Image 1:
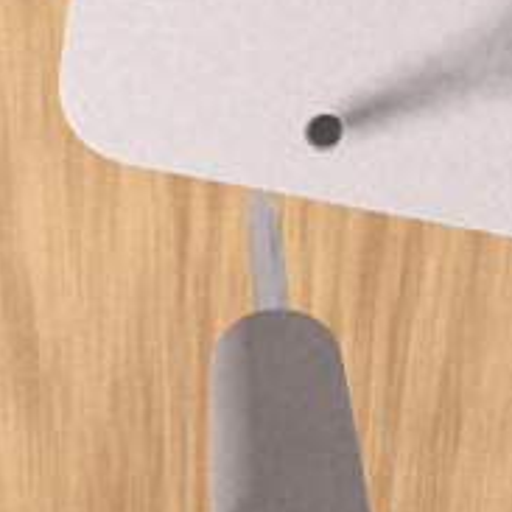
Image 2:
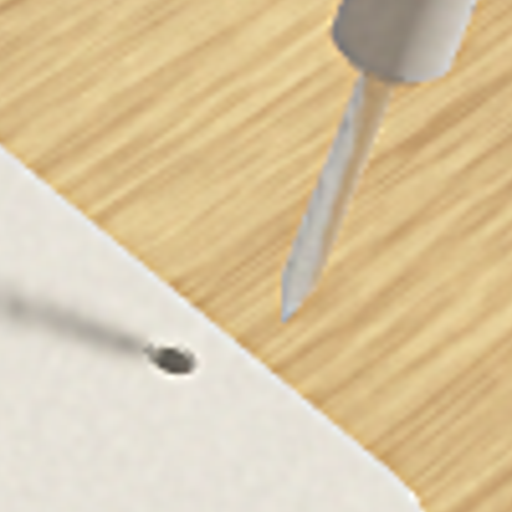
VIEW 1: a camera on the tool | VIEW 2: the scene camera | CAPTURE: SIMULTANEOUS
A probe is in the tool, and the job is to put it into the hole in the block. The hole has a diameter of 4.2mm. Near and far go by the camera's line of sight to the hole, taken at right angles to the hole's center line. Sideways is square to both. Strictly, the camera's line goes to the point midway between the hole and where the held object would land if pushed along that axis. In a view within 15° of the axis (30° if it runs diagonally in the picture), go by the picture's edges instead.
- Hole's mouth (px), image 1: (326, 132)
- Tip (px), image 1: (259, 191)
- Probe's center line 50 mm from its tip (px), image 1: (286, 470)
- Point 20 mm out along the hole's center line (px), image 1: (327, 197)
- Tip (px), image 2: (283, 320)
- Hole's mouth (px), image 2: (171, 357)
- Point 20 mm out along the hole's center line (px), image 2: (236, 221)
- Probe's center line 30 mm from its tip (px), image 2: (373, 90)
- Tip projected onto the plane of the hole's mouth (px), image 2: (253, 381)
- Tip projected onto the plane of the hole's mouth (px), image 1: (262, 162)
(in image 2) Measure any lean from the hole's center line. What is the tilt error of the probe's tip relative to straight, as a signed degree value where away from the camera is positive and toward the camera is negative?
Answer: -4°
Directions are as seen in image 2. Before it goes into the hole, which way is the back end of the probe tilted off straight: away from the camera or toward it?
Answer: The back end is tilted 4° away from the camera.
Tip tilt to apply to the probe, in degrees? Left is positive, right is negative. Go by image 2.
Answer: +4°
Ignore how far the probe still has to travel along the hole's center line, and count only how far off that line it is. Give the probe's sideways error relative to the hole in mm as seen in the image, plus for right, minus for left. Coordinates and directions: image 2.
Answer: +8.3 mm
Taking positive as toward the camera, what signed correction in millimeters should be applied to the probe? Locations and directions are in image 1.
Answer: +4.2 mm
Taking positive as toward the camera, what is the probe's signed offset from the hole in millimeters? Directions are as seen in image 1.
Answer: -4.2 mm
